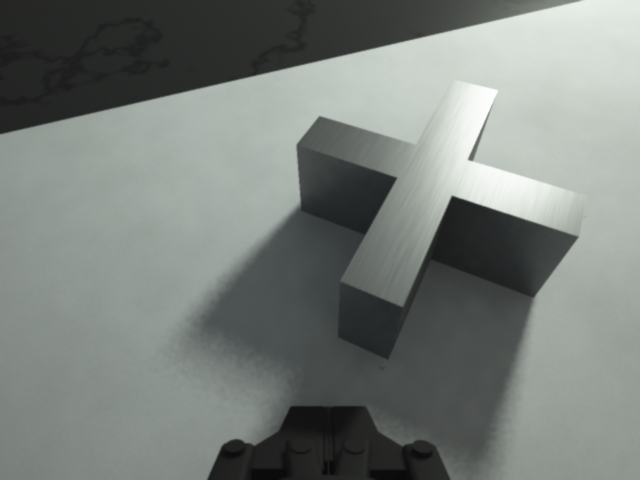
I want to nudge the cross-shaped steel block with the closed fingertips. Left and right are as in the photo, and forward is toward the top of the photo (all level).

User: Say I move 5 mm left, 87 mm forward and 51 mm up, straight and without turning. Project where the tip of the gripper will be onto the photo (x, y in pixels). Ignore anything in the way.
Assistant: (309, 82)

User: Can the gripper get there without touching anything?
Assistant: No.

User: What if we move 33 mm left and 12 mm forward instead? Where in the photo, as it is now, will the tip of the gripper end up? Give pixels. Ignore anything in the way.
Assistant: (215, 382)

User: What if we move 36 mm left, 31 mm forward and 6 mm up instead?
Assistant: (210, 316)

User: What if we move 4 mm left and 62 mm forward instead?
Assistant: (316, 246)
